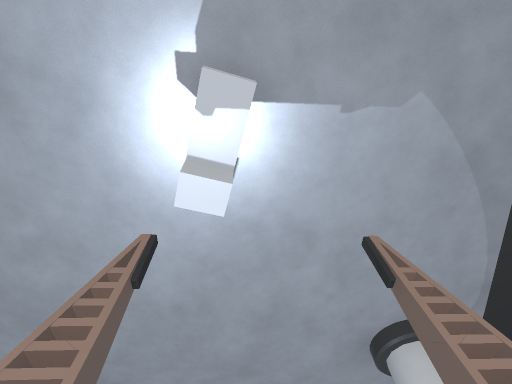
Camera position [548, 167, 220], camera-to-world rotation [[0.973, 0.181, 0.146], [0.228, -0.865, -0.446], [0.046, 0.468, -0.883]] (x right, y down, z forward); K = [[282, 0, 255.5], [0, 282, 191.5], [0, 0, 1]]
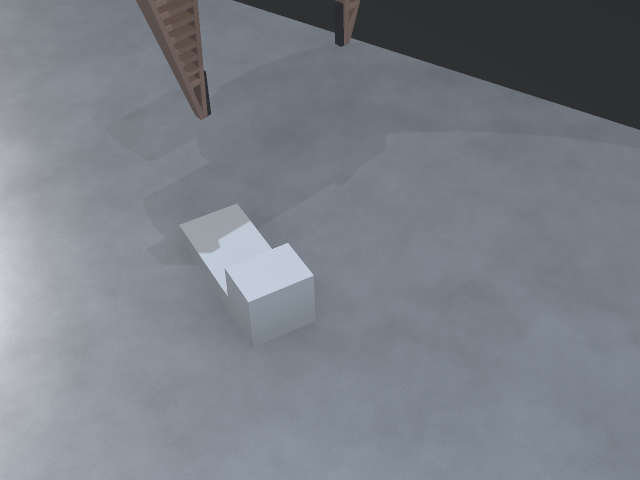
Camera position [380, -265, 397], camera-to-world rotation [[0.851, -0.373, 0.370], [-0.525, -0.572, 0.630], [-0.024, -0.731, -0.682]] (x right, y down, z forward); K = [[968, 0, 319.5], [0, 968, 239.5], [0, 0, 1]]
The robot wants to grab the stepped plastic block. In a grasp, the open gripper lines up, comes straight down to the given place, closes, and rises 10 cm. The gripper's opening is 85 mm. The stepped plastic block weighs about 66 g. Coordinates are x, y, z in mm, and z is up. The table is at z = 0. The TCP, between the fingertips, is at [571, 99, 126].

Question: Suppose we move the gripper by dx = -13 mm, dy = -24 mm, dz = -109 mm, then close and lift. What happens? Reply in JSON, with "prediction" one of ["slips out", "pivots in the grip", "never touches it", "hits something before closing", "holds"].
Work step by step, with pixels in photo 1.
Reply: Open fingertips: [174, 174] and [282, 177]
Their height above the table: 17 mm
Way in: clear.
The fingers overlap it by 18 mm from their tips.
Width at the pads: 37 mm
Once gripped, the pads press on it head-on.
Weight: about 66 g
Center of mass: [211, 156], 14 mm horizontally from the middle of where it's gripped
The pads can hold that.
Answer: {"prediction": "holds"}
